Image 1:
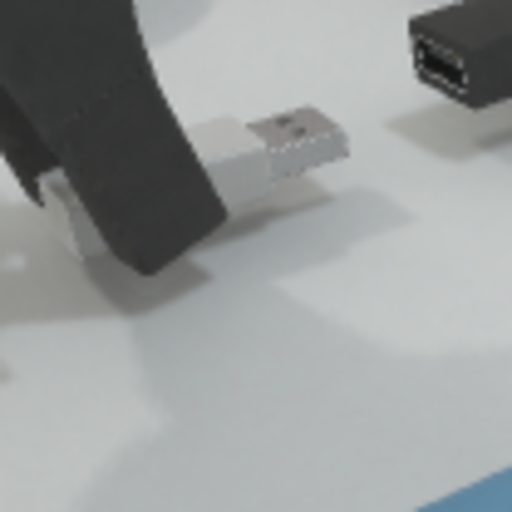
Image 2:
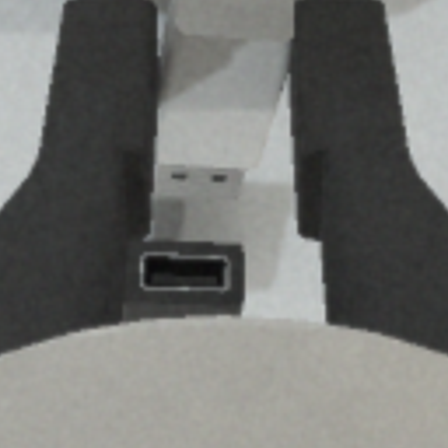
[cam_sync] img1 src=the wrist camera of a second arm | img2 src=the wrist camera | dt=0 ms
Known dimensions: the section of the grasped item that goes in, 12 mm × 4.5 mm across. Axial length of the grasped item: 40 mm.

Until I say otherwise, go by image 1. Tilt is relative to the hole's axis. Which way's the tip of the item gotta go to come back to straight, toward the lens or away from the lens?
Away

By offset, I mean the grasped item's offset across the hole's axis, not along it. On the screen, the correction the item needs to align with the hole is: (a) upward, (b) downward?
(a) upward

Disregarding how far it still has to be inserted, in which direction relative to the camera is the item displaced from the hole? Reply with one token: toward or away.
away

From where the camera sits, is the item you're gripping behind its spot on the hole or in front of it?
Behind

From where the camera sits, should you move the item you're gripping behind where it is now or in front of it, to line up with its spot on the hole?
In front
